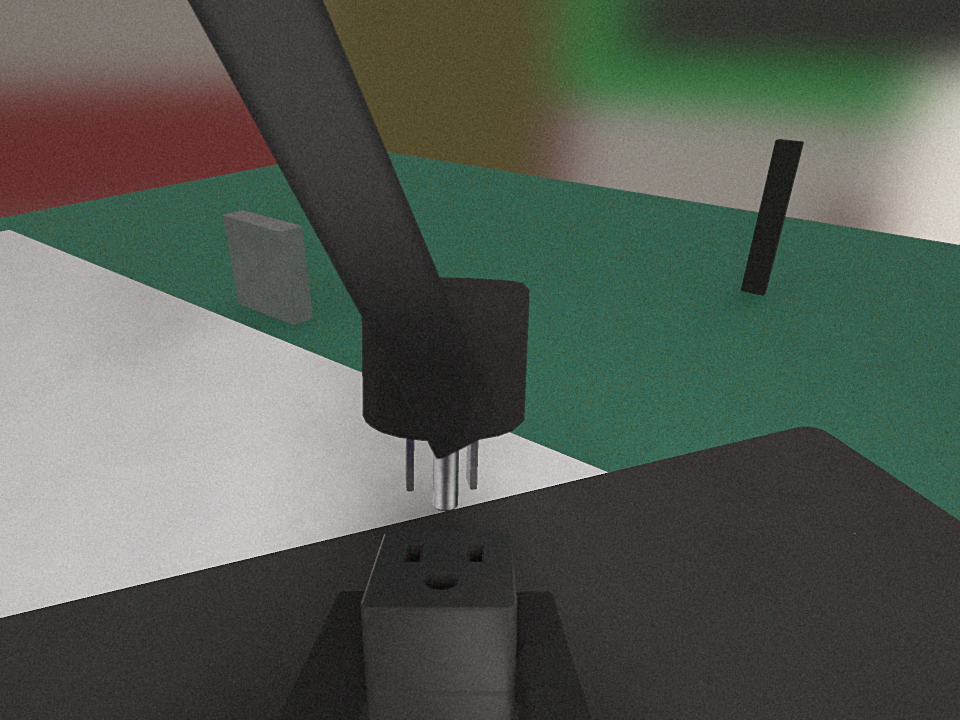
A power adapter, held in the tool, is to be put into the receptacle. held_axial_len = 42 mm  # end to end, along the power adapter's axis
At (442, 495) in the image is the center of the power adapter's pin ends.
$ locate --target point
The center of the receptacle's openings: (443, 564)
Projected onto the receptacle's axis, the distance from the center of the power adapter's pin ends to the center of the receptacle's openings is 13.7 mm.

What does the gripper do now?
Roll the power adapter 8° clockwise, as seen from its back end. Shift the power adapter 2.3 mm closer to the camera. Then guide it straight in.
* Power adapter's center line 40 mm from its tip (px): (446, 291)
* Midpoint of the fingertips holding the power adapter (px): (450, 404)
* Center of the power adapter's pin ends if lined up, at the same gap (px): (442, 499)
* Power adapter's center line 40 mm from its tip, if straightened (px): (438, 291)
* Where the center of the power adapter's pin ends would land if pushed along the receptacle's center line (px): (444, 558)
